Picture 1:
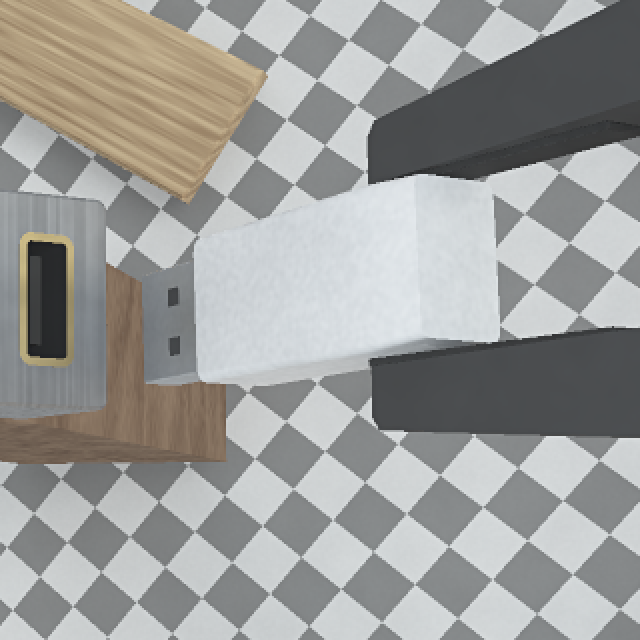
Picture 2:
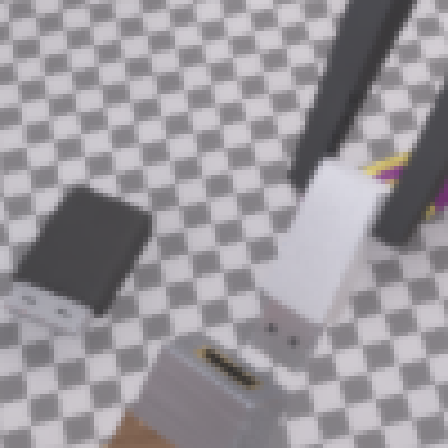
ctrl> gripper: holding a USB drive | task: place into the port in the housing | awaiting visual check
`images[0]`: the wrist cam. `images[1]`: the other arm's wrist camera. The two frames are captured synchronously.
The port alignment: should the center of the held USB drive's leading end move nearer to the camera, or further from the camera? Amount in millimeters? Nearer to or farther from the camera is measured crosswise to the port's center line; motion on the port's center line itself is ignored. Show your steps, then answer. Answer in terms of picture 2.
Picture 2: tip at (276, 358), port at (228, 368)
Picture 1: tip at (158, 330), port at (46, 299)
Let g be the gap along the axis, d the offset away from picture 2's camera, and s the offset to the right in picture 2
s ≈ 7.7 mm
In picture 2 it looks 5.8 mm out along the axis: 0.93 g + 0.38 d - 0.01 s = 5.8
In picture 1 it looks 11.0 mm out along the axis: 0.55 g + 0.83 d + 0.1 s = 11.0
Solving: g = 1.8 mm, d = 11.2 mm
Final answer: Nearer, 11.2 mm
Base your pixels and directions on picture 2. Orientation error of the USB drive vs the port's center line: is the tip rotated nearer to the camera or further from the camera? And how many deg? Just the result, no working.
Nearer, 1 deg
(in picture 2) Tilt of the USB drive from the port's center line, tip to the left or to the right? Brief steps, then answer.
Tip at (276, 358)
30 mm back along its center line: (336, 226)
If it were straight, that would be at (340, 229)
The difference has a component of 4.4 px to the left
At about 5.08 px/mm, that's 4.4 / 5.08 = 0.9 mm
Its rear end leans asin(0.9 / 30) = 2° that way, so its tip points to the right
Final answer: Right
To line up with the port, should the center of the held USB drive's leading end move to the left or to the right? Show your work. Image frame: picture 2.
Tip at (276, 358), port at (228, 368)
Gap along the axis ≈ 1.8 mm
Pushed straight in, it lands at (273, 366)
Its miss has a component of 38.9 px to the right
Scale that way ≈ 5.07 px/mm
Offset = 38.9 / 5.07 = 7.7 mm
Final answer: Left
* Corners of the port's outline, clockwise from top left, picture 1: (26, 239), (66, 243), (67, 359), (26, 356)
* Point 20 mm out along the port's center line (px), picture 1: (160, 271)
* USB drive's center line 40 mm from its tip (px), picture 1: (445, 261)
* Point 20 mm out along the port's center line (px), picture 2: (271, 279)
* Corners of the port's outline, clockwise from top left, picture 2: (196, 353), (210, 349), (260, 383), (247, 387)
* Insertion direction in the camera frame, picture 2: [-0.44, 0.87, 0.21]
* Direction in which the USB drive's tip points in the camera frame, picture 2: [-0.42, 0.89, 0.19]
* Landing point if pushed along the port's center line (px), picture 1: (148, 332)
